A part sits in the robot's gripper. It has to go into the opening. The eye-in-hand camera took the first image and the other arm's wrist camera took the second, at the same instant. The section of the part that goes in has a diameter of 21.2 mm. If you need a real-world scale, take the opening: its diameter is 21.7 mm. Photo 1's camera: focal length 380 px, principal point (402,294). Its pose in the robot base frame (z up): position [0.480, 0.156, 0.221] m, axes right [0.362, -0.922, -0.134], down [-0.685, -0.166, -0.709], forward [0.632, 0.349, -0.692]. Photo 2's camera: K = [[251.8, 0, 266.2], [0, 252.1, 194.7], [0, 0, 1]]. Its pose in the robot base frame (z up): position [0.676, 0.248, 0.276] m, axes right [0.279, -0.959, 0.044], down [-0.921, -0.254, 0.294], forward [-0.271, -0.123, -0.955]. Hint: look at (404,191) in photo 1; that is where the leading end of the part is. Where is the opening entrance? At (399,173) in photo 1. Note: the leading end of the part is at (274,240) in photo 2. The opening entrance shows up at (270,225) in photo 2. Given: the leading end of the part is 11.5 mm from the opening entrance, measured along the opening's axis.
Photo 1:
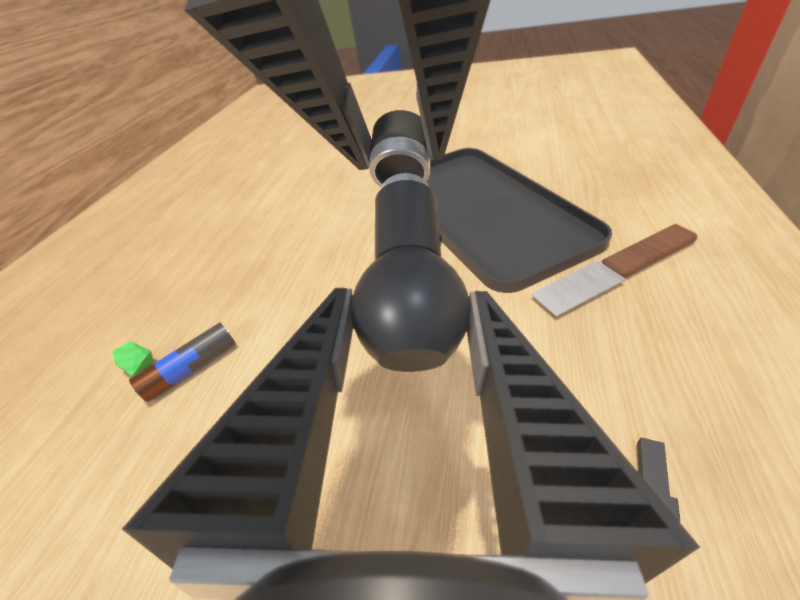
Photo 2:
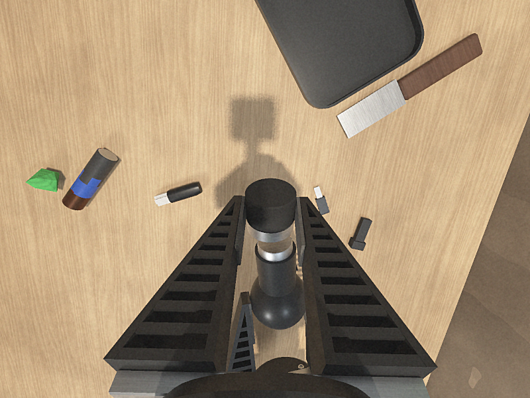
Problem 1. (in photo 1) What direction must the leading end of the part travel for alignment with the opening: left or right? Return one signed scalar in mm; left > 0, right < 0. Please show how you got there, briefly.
Tip at (404,191), opening at (399,173)
Gap along the axis ≈ 11.5 mm
Pushed straight in, it lands at (405,170)
Its miss has a component of 5.8 px right
Scale that way ≈ 2.29 px/mm
Offset = 5.8 / 2.29 = 2.5 mm
So: 2.5
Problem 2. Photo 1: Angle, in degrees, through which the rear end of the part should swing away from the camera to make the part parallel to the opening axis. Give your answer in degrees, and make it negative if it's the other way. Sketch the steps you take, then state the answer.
If it were straight, the part would be seen about 50° from end-on
It's seen about 46° from end-on
Its rear end leans 50 - 46 = 4° towards the camera, so its tip points away from the camera
So: 4
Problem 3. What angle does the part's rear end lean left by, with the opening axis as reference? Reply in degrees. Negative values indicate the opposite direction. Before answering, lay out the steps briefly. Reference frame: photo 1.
Tip at (404,191)
50 mm back along its center line: (409,294)
If it were straight, that would be at (401,298)
The difference has a component of 7.8 px right
At about 2.76 px/mm, that's 7.8 / 2.76 = 2.8 mm
Its rear end leans asin(2.8 / 50) = 3° that way, so its tip points left
So: -3
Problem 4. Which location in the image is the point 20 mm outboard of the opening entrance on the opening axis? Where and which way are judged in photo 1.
(398,209)
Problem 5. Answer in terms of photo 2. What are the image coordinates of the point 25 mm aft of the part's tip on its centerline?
(276,268)
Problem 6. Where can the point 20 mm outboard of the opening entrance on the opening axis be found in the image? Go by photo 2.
(269,248)
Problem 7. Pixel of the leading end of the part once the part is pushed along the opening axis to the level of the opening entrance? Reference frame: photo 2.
(275,226)
